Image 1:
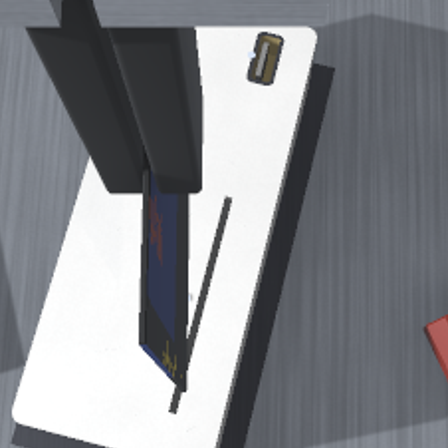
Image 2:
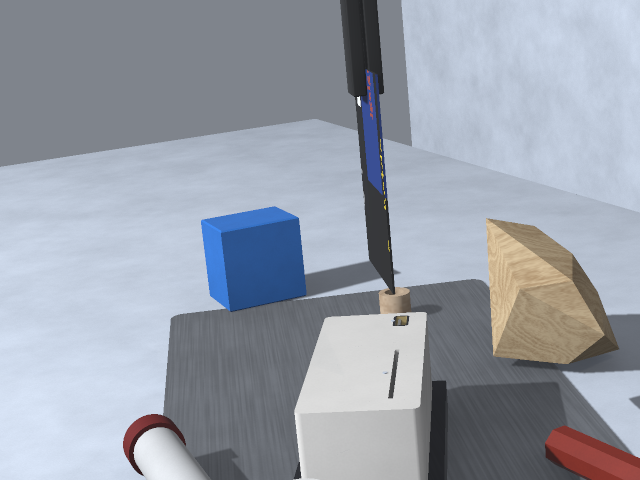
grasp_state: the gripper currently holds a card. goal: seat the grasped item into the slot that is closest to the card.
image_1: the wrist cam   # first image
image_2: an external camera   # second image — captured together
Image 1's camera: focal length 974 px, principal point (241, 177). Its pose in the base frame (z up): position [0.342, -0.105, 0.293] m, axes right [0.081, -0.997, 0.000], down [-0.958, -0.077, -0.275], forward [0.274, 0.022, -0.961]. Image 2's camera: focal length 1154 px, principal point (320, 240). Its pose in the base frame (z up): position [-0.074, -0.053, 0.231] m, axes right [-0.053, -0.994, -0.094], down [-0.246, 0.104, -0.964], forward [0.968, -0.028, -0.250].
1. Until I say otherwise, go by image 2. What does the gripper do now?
Turn the card 14.1° clockwise, as seen from its rear end. Move the card 1.8 mm right and 2.3 mm to the near side. Then guide it straight in.

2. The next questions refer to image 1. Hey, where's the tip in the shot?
(186, 258)

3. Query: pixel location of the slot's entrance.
(201, 301)

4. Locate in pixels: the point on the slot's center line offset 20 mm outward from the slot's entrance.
(198, 288)

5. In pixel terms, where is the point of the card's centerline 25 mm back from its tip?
(179, 231)

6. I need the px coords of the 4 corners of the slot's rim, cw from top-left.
(224, 197), (232, 199), (176, 412), (168, 410)

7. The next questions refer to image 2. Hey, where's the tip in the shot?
(381, 276)

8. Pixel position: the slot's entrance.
(394, 372)

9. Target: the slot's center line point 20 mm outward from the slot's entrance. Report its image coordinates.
(390, 327)

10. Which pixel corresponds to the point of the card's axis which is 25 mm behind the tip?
(376, 217)

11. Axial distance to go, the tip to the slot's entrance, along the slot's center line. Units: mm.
41.8 mm

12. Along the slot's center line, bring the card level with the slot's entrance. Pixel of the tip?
(389, 371)

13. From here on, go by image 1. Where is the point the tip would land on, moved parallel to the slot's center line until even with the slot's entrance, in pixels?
(195, 291)

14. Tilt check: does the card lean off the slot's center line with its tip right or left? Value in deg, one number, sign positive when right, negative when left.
0.0
